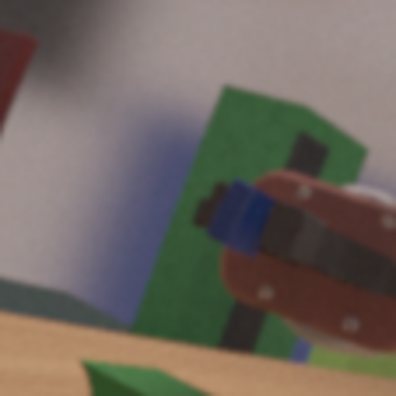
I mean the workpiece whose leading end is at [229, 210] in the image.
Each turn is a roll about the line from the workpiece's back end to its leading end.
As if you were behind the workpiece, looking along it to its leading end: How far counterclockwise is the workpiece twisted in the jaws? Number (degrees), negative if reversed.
8
